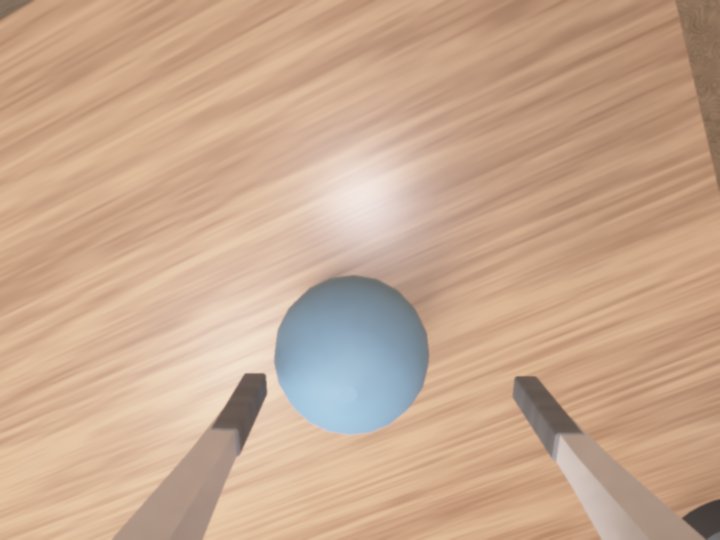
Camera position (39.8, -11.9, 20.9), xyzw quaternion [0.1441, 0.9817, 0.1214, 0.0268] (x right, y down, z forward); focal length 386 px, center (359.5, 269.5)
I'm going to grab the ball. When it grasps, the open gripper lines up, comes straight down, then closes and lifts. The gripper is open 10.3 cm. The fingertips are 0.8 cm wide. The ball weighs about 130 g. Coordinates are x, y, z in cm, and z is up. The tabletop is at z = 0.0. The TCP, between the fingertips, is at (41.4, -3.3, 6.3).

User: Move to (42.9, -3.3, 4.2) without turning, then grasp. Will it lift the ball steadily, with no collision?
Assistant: Yes

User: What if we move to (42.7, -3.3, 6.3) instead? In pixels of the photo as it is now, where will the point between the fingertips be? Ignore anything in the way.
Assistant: (360, 391)

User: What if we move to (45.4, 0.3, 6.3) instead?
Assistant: (325, 475)

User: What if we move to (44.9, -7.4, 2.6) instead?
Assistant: (295, 290)

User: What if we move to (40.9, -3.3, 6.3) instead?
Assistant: (400, 382)

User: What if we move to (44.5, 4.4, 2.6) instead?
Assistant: (370, 481)

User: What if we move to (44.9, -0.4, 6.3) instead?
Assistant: (332, 461)

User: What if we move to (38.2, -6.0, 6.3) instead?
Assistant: (449, 306)

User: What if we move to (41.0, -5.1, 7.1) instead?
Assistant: (388, 352)
